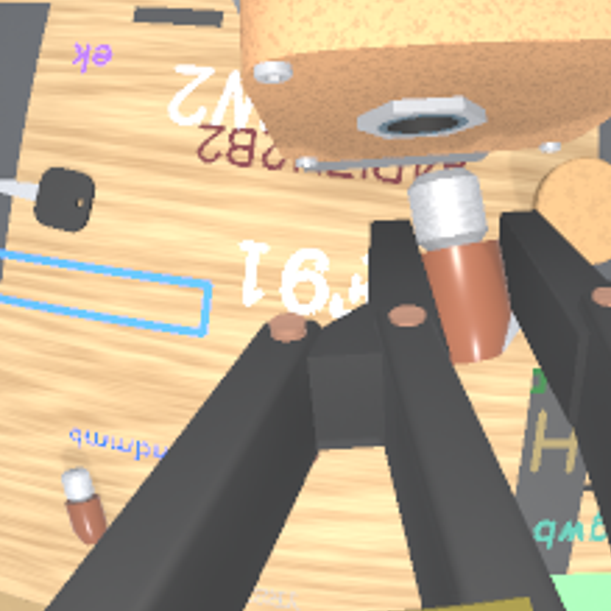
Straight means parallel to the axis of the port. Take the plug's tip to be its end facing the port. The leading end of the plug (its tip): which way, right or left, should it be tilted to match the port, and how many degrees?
Right, 6°
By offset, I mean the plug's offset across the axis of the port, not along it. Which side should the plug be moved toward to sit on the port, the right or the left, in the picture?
left
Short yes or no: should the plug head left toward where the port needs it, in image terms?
Yes
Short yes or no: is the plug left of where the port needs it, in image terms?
No
